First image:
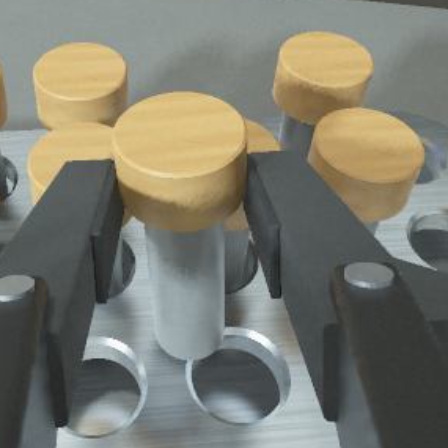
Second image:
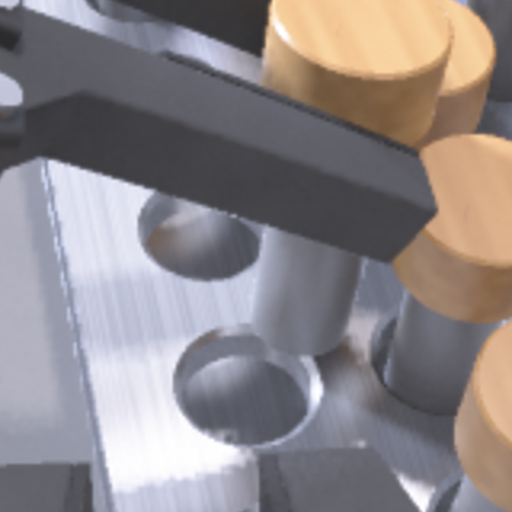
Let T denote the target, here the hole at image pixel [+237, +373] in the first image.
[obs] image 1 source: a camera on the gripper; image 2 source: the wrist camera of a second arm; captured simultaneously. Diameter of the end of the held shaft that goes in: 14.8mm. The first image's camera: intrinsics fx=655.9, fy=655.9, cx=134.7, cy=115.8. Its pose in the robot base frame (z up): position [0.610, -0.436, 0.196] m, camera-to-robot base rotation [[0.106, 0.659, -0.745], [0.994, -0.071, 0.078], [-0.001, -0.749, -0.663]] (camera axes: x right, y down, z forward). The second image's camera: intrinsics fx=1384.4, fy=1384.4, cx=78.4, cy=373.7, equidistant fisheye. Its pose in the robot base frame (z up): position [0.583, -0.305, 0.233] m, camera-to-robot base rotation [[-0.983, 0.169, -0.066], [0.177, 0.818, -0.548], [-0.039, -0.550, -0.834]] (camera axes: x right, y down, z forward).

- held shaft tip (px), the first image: (189, 329)
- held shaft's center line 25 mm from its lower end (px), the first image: (185, 251)
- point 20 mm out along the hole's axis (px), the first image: (248, 321)
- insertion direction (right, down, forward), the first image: [0.00, 0.75, 0.66]
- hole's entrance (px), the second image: (247, 384)
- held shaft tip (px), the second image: (299, 317)
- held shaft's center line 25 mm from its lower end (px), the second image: (326, 196)
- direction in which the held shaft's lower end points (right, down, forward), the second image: [-0.03, 0.62, 0.78]
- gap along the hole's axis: 2 mm
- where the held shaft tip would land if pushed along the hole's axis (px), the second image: (298, 325)
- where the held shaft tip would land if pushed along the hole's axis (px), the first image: (189, 334)
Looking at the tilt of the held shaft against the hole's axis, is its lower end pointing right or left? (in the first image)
right
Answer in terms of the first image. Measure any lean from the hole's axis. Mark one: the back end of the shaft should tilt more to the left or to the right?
right
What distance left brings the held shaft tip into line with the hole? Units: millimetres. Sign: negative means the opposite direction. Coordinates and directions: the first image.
-11
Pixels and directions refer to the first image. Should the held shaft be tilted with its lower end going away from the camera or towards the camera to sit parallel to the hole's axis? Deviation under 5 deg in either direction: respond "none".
none
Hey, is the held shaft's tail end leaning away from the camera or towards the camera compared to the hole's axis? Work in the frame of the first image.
away
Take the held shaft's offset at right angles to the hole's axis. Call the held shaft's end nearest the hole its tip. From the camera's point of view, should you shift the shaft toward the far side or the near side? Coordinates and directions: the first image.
The near side
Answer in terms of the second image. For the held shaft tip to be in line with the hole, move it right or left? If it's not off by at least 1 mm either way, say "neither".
left
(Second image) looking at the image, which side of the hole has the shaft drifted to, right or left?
right
